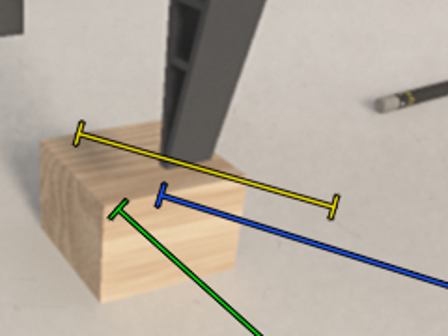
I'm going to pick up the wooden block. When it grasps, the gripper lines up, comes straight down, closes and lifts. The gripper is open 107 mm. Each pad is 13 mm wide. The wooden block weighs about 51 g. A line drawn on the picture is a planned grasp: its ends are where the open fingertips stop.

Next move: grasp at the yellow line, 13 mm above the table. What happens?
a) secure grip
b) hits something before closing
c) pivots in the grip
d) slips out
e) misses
e
